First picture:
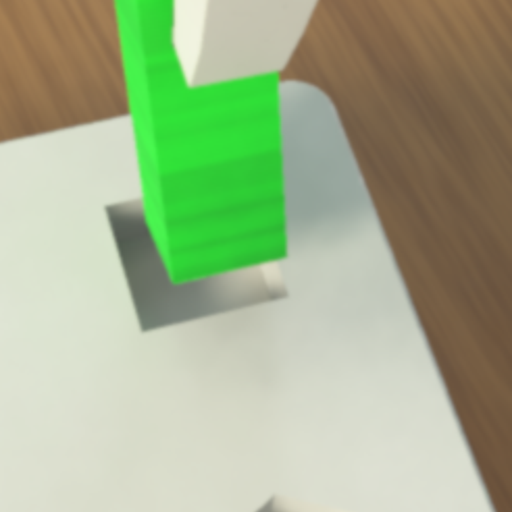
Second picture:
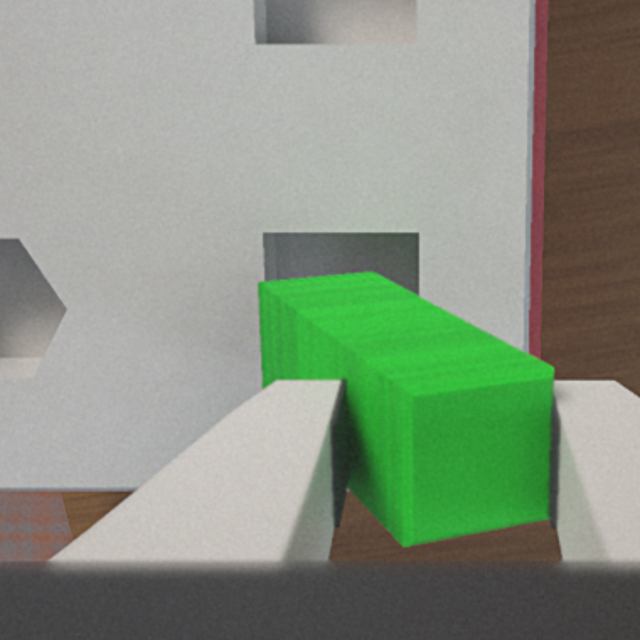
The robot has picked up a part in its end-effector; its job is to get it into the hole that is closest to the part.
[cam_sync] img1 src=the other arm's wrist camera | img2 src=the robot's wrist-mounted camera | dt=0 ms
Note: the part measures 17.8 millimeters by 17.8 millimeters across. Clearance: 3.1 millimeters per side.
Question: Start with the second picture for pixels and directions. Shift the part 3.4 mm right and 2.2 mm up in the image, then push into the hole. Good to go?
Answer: Not yet. Swing the part's rear end 24 degrees left, pivoting on its tip. Then make that move, and slide it straight in.
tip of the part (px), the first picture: (215, 242)
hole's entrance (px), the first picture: (195, 250)
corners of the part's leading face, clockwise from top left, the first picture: (152, 225), (250, 203), (281, 259), (177, 283)
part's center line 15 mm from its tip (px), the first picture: (207, 158)
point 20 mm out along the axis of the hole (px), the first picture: (196, 180)
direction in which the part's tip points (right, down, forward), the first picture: [0.08, 0.74, 0.67]
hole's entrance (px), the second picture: (342, 308)
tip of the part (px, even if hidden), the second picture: (316, 333)
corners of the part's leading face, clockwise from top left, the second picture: (261, 285), (366, 276), (368, 378), (266, 392)
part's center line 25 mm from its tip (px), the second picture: (376, 378)
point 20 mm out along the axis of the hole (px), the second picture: (330, 341)
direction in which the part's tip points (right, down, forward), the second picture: [-0.41, -0.26, 0.88]
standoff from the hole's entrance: 7.1 mm
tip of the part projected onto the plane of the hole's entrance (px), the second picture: (321, 322)
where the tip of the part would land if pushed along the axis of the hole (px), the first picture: (214, 265)
